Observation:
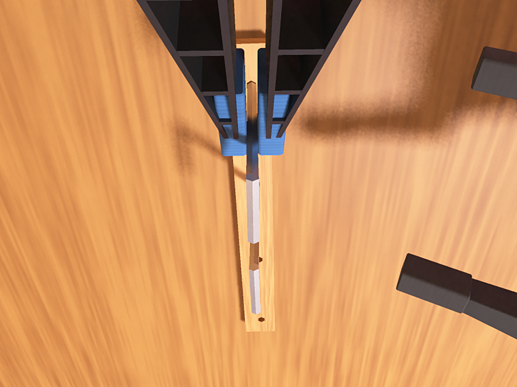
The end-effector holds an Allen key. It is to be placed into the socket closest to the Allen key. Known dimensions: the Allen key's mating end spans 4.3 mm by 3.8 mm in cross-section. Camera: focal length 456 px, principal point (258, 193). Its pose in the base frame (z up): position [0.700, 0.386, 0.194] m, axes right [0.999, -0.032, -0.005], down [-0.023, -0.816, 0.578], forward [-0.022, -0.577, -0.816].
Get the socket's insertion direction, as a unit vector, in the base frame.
[0.00, 0.00, -1.00]
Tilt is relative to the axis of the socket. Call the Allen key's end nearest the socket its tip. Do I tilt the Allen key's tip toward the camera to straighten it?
No.
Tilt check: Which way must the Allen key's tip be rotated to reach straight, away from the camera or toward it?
The tip must be rotated 3° away from the camera.
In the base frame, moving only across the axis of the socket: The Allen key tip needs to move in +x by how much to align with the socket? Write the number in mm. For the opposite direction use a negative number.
-0.6
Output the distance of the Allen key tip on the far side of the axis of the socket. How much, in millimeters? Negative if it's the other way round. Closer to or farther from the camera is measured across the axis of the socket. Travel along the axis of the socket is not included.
-3.8
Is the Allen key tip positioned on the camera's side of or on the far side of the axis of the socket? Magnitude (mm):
camera's side, 3.8 mm
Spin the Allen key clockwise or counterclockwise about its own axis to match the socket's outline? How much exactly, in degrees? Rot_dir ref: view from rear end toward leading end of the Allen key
counterclockwise, 1 degree
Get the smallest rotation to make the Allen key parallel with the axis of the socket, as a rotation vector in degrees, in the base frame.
[-3, -1, 0]
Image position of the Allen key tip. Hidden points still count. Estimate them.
(251, 86)
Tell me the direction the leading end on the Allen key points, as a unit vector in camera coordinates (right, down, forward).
[-0.01, -0.62, 0.79]
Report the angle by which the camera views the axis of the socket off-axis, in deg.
22 degrees
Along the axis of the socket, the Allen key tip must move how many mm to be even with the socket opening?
10.5 mm
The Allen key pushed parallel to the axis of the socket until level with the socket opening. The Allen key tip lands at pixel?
(252, 77)
